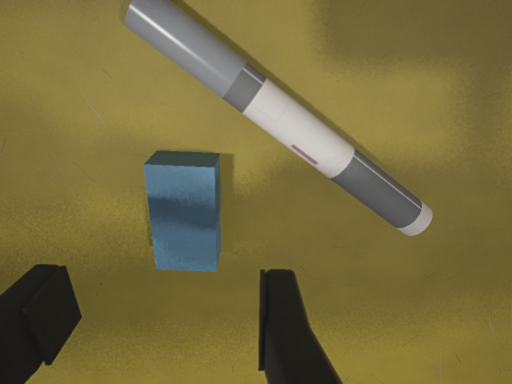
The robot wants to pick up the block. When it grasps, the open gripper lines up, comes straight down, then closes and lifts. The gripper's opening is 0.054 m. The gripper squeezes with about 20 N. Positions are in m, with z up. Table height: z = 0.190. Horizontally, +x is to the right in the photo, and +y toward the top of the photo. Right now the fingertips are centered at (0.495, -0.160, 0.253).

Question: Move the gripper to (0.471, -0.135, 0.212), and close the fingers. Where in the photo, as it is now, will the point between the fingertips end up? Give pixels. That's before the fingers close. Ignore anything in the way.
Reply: (125, 162)

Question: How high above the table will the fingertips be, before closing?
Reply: 0.022 m

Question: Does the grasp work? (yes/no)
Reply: no
